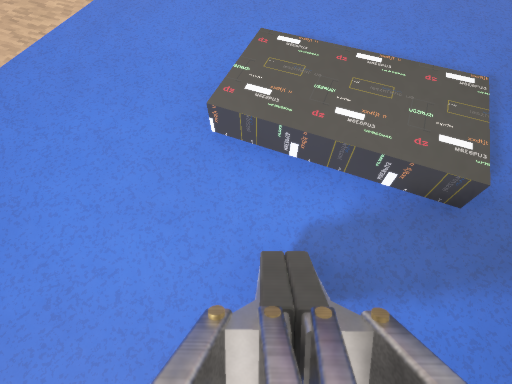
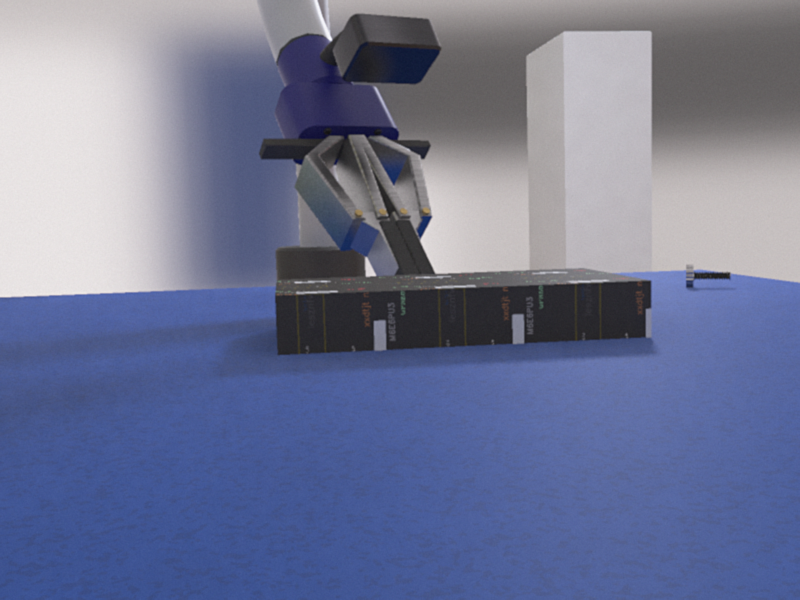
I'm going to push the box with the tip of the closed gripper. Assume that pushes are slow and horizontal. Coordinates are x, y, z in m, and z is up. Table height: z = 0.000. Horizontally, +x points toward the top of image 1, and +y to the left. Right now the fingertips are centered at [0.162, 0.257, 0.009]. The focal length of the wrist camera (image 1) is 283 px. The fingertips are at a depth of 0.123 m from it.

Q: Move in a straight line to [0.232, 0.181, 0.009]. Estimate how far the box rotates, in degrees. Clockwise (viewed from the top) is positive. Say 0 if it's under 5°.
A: -21
